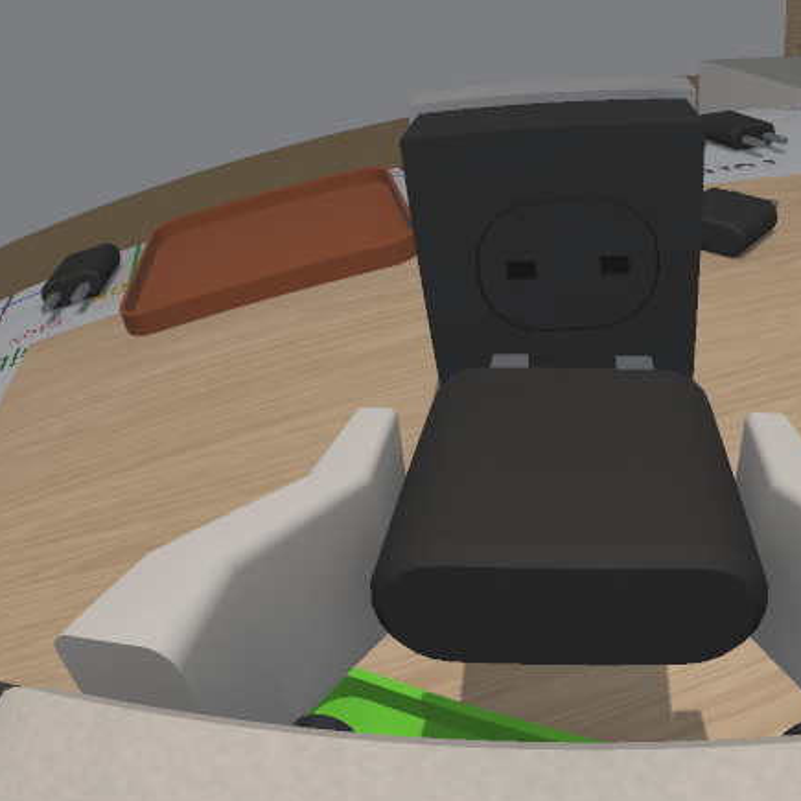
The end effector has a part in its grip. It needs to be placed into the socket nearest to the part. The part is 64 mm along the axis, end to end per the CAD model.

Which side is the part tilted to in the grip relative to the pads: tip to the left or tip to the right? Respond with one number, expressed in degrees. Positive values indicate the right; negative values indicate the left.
0

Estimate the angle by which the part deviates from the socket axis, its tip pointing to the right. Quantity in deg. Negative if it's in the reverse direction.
2

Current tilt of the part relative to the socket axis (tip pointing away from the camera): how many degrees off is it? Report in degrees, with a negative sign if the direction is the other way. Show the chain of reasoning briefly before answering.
Tip at [572, 364]
50 mm back along its center line: [569, 540]
If it were straight, that would be at [582, 581]
The difference has a component of 38.2 px nearer to the camera
At about 5.25 px/mm, that's 38.2 / 5.25 = 7.3 mm
Its back end leans asin(7.3 / 50) = 8° that way, so its tip points further from the camera
So: 8

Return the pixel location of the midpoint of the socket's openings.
[567, 267]

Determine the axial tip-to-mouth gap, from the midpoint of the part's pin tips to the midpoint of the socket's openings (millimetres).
42.1

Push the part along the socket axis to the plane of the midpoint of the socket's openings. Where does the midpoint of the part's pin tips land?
[567, 264]
